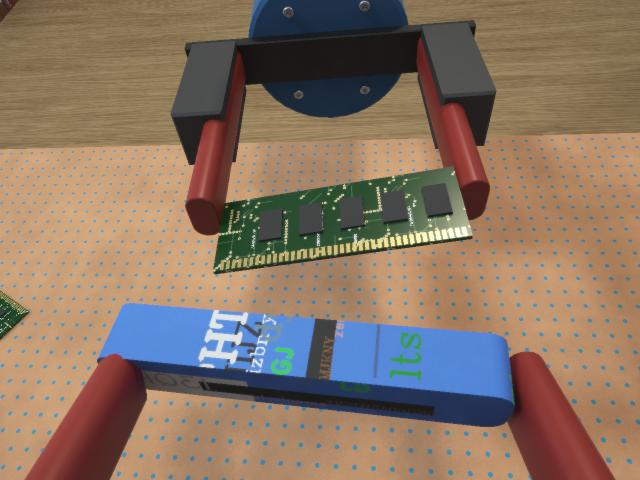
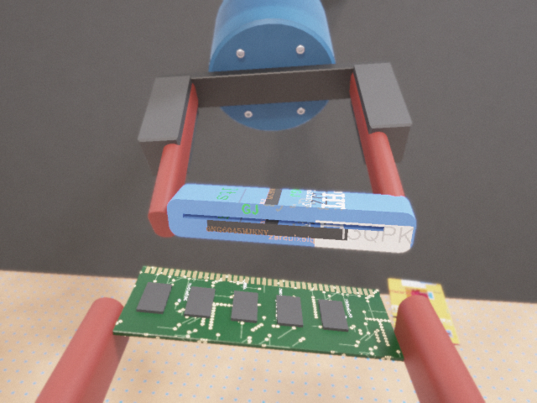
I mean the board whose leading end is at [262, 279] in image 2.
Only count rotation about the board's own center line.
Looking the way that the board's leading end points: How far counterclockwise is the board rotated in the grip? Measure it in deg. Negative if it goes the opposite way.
-8

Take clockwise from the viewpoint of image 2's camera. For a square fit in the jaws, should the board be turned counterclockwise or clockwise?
counterclockwise

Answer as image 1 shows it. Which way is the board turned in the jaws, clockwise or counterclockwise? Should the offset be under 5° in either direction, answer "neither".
counterclockwise
